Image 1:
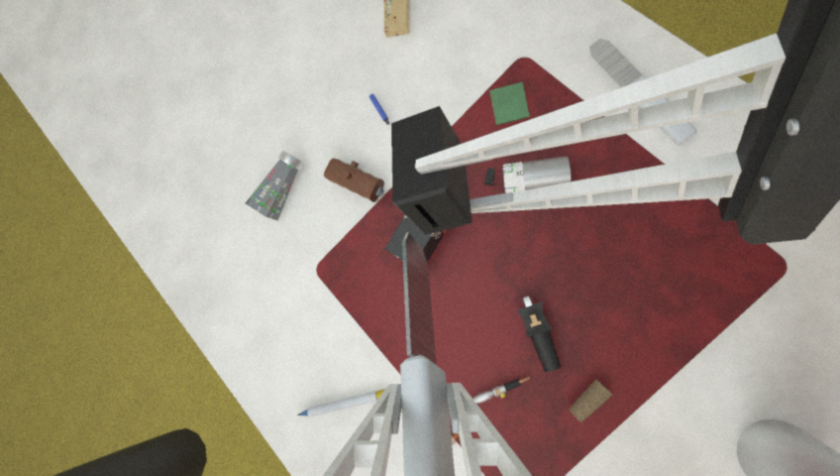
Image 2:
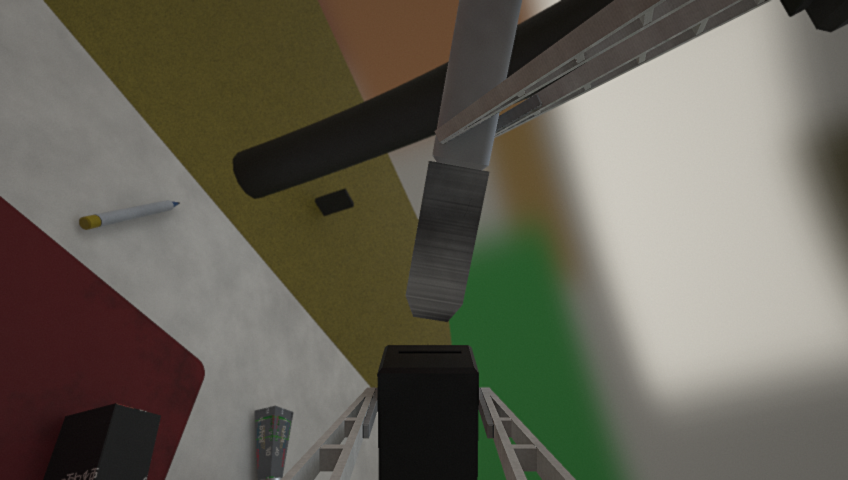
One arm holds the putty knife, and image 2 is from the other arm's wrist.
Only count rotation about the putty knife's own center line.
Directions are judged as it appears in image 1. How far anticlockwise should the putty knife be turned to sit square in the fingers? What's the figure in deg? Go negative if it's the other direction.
-26

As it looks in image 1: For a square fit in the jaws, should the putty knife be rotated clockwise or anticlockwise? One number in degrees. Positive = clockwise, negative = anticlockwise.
26
